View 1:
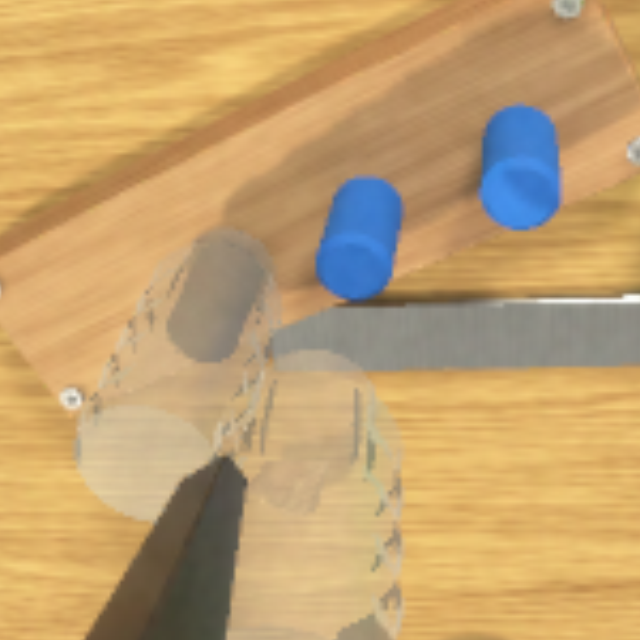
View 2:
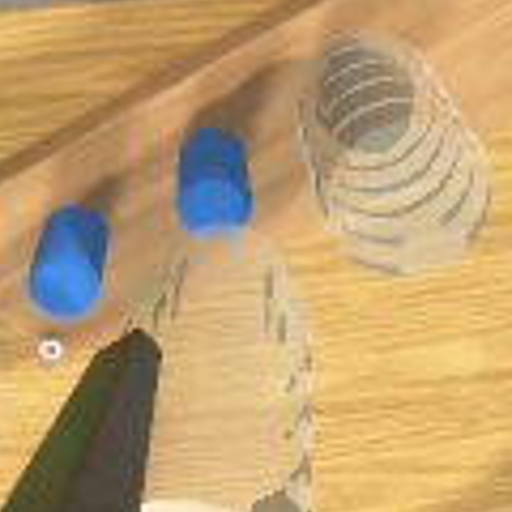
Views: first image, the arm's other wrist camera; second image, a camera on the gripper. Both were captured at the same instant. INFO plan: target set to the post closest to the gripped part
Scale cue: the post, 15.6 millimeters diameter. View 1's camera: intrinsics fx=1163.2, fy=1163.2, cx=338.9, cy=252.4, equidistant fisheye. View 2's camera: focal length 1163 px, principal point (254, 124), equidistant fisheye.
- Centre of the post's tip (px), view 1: (352, 271)
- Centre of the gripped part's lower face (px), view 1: (314, 403)
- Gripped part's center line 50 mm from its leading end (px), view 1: (290, 594)
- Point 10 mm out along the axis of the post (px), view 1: (346, 297)
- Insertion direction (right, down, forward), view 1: [0.13, -0.49, 0.86]
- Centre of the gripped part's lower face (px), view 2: (225, 277)
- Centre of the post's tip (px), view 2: (213, 206)
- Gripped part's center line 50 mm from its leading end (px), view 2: (201, 468)
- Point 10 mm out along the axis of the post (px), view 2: (214, 226)
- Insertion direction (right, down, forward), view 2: [-0.04, -0.31, 0.95]
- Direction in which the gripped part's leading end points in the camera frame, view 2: [0.05, -0.40, 0.91]
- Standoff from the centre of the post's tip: 40 mm
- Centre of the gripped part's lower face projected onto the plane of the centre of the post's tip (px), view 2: (222, 192)
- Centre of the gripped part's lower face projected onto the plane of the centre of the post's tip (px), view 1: (344, 284)

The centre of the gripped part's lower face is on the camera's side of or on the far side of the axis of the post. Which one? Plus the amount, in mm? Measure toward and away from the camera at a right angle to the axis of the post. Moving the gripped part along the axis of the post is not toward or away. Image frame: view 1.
Far side, 4 mm

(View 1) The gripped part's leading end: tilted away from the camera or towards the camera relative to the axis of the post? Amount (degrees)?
Away, 6 degrees

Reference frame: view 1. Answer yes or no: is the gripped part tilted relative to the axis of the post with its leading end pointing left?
Yes

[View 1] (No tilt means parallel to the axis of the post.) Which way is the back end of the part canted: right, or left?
It's canted right.

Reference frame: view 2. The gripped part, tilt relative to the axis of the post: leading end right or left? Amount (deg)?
Right, 5 degrees

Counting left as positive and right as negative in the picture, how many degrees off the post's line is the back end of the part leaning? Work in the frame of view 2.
5°
